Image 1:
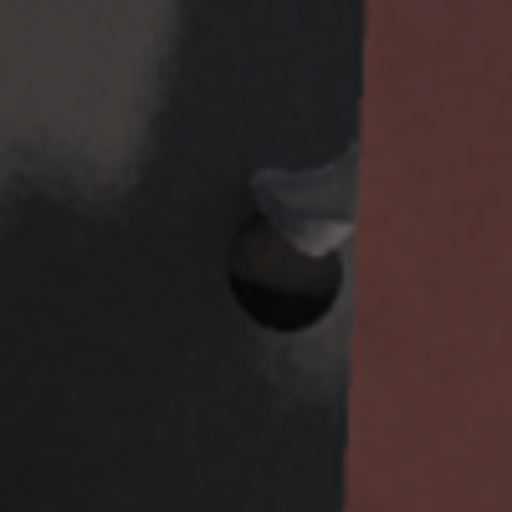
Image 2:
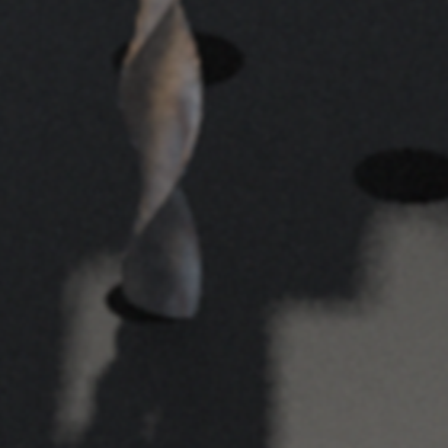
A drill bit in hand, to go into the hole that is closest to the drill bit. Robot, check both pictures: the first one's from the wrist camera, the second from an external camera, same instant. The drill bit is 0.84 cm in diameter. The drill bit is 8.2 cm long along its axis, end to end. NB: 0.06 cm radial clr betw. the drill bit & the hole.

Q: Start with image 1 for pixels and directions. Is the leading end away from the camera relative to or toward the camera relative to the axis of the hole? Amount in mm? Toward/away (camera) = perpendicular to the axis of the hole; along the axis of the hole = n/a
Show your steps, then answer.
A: Image 1: leading end at (290, 212), hole at (285, 268)
Image 2: leading end at (161, 303), hole at (149, 299)
Let g be the gap along the axis, d the offset away from image 1's camera, and s the offset downward in image 1
s ≈ -3.7 mm
In image 1 it looks 2.0 mm out along the axis: 0.47 g + 0.88 d + 0.02 s = 2.0
In image 2 it looks -0.4 mm out along the axis: 0.85 g - 0.32 d + 0.41 s = -0.4
Solving: g = 1.8 mm, d = 1.4 mm
Answer: 1.4 mm away
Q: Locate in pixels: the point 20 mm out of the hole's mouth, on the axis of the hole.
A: (412, 210)
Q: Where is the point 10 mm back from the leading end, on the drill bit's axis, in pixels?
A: (351, 181)
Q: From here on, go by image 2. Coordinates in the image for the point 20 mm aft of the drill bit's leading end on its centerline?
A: (160, 135)
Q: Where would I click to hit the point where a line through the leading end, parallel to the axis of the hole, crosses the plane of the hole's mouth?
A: (161, 318)
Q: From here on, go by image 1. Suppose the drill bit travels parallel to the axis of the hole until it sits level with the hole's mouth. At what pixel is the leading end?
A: (280, 217)
